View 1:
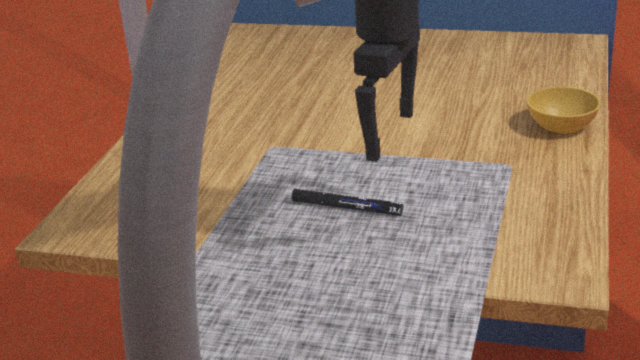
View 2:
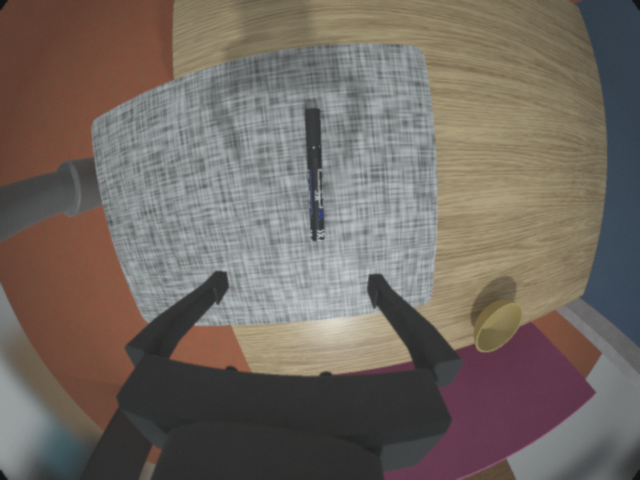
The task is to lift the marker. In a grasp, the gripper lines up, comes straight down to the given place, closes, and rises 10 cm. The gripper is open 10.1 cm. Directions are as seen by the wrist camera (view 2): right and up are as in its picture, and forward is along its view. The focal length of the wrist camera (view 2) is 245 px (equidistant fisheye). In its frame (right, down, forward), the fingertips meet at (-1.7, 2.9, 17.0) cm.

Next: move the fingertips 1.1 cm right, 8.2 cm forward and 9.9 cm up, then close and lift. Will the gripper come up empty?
No.

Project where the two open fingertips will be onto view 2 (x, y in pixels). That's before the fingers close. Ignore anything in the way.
(267, 174) and (362, 175)
